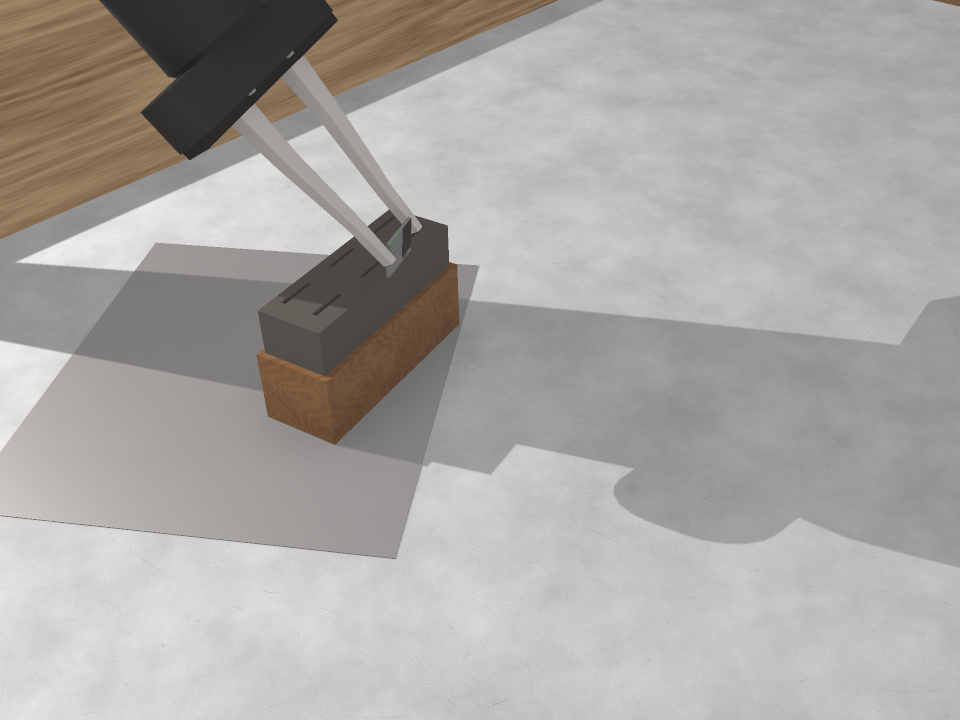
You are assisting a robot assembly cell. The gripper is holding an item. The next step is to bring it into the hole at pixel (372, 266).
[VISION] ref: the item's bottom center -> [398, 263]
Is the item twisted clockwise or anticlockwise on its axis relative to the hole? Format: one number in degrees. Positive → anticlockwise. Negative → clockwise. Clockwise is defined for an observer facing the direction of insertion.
2

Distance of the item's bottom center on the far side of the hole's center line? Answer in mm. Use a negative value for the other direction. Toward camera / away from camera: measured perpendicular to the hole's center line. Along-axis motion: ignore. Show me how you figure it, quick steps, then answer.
Bottom at [398, 263], hole at [372, 266]
Gap along the axis ≈ 7.8 mm
Pushed straight in, it lands at [399, 274]
Its miss has a component of 10.1 px nearer to the camera
Scale that way ≈ 0.9 px/mm
Offset = 10.1 / 0.9 = 11.2 mm
Final answer: -11.2

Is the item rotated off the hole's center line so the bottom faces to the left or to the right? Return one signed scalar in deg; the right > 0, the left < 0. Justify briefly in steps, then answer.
Bottom at [398, 263]
30 mm back along its center line: [399, 232]
If it were straight, that would be at [395, 220]
The difference has a component of 2.8 px to the right
At about 1.72 px/mm, that's 2.8 / 1.72 = 1.6 mm
Its back end leans asin(1.6 / 30) = 3° that way, so its bottom points to the left
Final answer: -3

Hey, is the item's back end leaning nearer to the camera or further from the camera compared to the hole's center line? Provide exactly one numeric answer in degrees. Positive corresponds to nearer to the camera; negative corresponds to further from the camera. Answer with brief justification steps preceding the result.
If it were straight, the item would be seen about 57° from end-on
It's seen about 37° from end-on
Its back end leans 57 - 37 = 20° nearer to the camera, so its bottom points further from the camera
Final answer: 20

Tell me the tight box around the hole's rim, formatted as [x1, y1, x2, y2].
[359, 256, 385, 276]

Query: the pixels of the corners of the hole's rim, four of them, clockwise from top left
[359, 275], [382, 256], [385, 257], [362, 276]

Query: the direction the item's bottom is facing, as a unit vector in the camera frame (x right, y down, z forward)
[-0.08, 0.52, 0.85]

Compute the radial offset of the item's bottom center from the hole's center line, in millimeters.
19.2 mm
